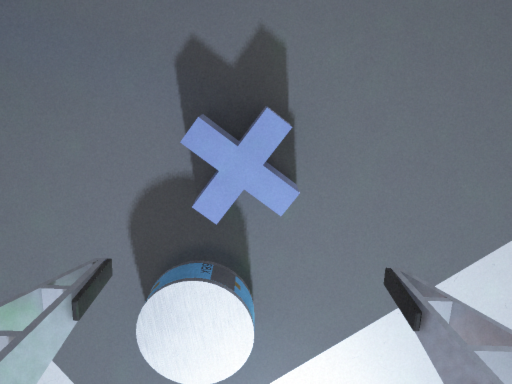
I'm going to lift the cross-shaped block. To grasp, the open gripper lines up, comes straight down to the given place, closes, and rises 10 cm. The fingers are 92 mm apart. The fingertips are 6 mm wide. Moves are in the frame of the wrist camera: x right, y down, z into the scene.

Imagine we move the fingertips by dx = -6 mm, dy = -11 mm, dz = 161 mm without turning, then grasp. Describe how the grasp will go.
It slips out as the fingers close.

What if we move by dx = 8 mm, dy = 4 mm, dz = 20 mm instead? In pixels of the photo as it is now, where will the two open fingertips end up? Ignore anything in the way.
(149, 267) and (388, 275)

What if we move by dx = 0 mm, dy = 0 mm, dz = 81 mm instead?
(164, 239) and (338, 245)

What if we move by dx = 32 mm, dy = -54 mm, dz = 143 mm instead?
(231, 149) and (367, 154)

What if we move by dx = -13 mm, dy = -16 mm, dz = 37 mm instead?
(111, 214) and (327, 221)

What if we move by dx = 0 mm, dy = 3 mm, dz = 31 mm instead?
(137, 261) and (361, 268)

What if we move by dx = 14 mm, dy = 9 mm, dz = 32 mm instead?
(172, 274) and (393, 281)

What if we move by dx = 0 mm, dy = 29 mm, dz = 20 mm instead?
(130, 331) and (368, 338)
